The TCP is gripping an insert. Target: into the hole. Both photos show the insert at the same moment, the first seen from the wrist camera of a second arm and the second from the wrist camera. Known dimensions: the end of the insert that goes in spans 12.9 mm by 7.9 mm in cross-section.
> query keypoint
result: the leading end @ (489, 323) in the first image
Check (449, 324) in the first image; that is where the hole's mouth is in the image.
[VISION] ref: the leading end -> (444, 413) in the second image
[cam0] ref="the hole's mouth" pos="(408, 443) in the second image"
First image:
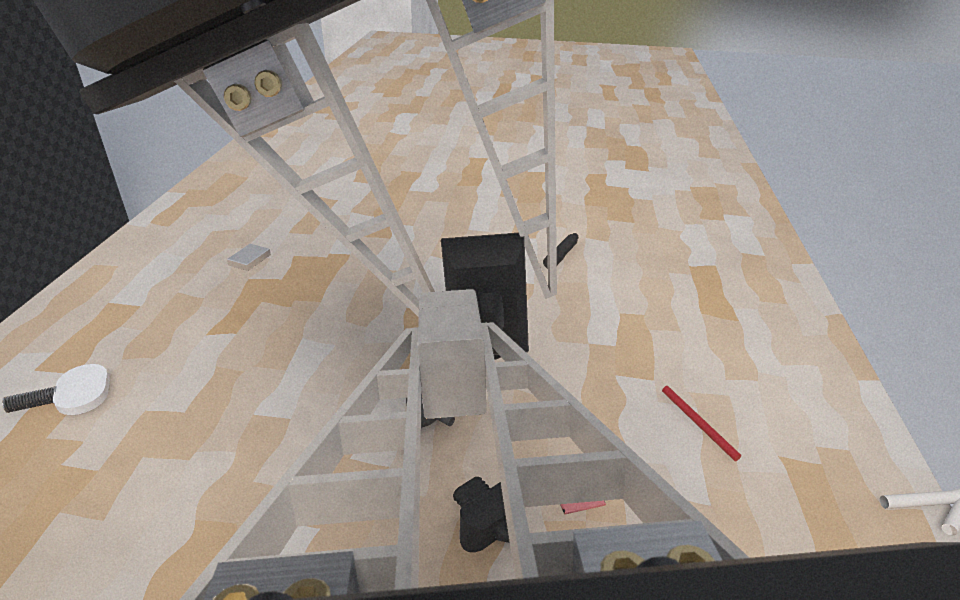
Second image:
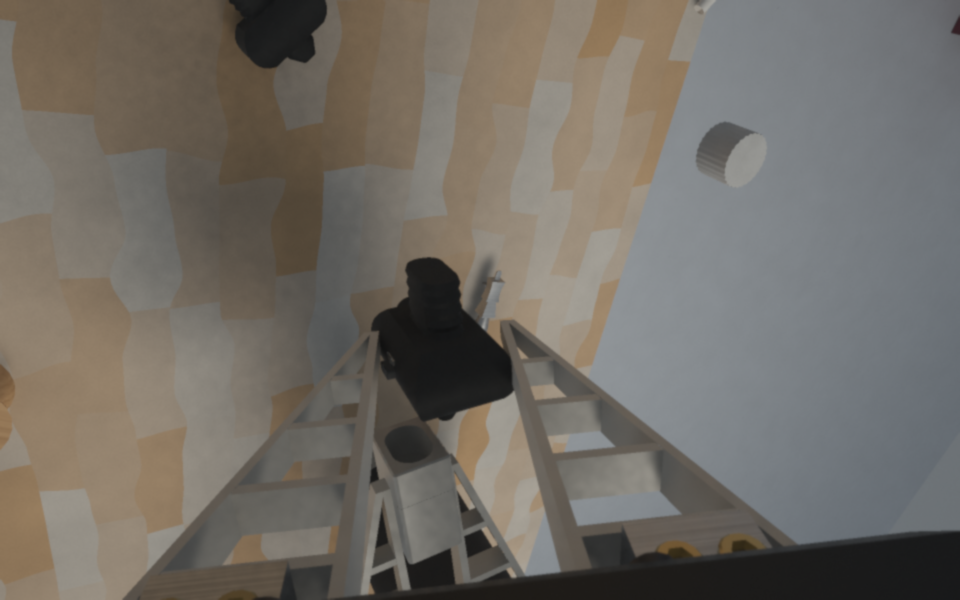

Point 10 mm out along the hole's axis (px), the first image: (448, 307)
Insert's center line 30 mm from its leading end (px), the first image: (484, 277)
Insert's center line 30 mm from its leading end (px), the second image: (433, 299)
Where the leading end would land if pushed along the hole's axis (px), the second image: (445, 424)
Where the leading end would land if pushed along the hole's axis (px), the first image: (490, 329)

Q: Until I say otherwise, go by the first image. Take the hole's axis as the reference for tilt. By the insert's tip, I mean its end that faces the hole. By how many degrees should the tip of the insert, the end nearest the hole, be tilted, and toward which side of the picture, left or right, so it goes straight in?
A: 2° to the right

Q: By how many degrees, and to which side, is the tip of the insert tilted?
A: 2° to the left

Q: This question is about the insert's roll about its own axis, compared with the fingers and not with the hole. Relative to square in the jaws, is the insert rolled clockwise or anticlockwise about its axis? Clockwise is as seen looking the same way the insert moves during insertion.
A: Anticlockwise

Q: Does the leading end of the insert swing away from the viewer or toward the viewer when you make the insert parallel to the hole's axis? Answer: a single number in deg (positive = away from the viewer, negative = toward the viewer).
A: -1

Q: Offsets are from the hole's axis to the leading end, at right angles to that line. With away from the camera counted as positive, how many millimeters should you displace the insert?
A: -2.8 mm
